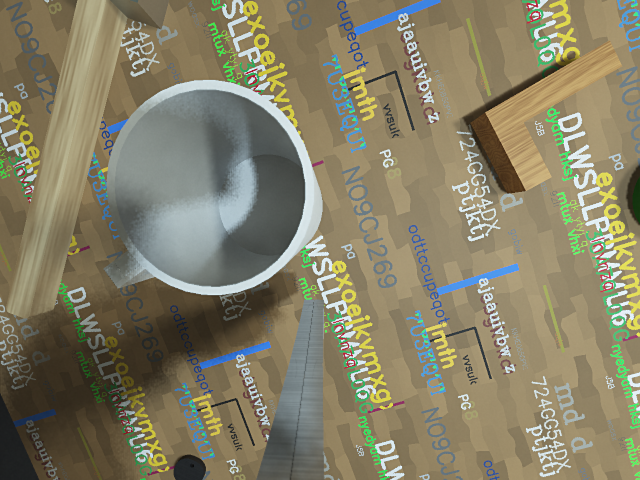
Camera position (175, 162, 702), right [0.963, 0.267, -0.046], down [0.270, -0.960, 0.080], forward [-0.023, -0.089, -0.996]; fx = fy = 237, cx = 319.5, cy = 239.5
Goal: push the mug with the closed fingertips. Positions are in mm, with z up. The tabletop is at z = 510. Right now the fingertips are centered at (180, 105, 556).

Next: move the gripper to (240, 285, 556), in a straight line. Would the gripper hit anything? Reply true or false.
false

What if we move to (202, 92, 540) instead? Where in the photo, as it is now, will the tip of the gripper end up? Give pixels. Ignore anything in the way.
(341, 325)

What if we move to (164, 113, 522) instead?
(299, 277)
